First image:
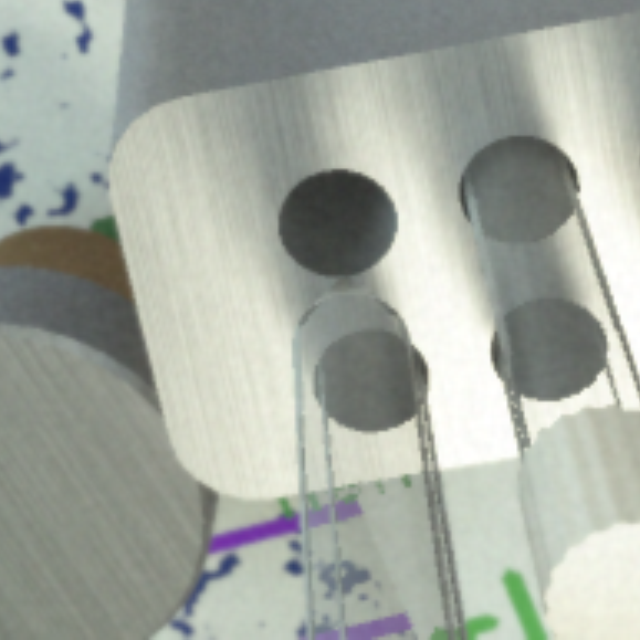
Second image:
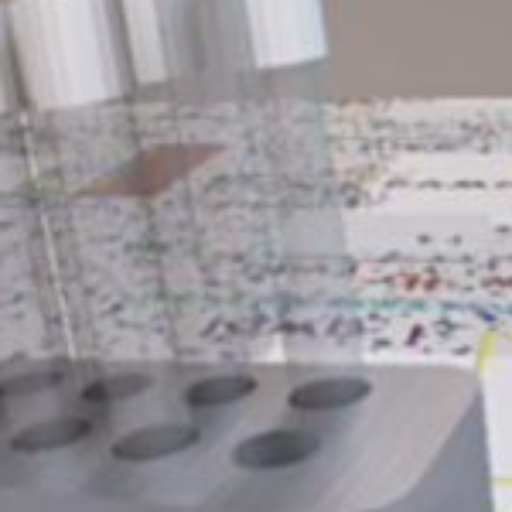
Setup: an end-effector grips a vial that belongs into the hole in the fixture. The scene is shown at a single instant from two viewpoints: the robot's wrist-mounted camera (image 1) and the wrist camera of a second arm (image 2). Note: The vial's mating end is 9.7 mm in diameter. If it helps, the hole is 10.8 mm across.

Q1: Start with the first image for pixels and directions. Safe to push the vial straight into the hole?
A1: Yes. It's lined up and straight, so slide it straight in.
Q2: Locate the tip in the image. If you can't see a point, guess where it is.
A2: (345, 290)
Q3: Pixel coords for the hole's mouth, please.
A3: (338, 223)
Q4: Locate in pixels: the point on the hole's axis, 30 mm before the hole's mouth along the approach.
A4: (359, 415)
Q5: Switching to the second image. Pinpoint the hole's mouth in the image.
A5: (275, 448)
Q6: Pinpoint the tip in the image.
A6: (258, 356)
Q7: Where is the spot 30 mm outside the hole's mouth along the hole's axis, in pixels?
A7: (232, 199)
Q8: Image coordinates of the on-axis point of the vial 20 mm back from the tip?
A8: (230, 184)
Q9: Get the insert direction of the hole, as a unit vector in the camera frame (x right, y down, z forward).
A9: [0.17, 0.96, 0.22]
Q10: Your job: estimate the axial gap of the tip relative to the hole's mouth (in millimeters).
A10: 11.7
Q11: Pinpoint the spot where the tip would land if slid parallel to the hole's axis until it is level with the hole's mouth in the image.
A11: (274, 448)
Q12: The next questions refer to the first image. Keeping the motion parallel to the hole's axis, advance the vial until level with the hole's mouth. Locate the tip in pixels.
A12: (338, 223)
